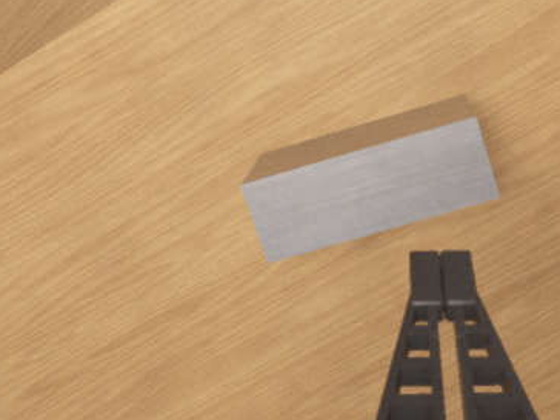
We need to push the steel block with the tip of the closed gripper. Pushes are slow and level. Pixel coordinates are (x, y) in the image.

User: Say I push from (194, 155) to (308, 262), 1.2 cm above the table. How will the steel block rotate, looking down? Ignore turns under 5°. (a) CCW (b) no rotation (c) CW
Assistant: a
